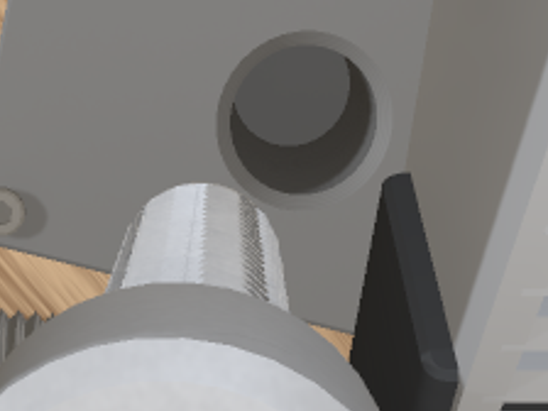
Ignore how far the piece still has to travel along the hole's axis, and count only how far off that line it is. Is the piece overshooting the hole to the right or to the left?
left
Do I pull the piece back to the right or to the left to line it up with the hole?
right
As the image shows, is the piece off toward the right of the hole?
No
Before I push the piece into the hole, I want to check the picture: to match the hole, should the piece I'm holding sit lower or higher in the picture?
higher
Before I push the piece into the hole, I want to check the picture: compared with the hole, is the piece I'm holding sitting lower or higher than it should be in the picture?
lower
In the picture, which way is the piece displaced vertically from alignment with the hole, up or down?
Down
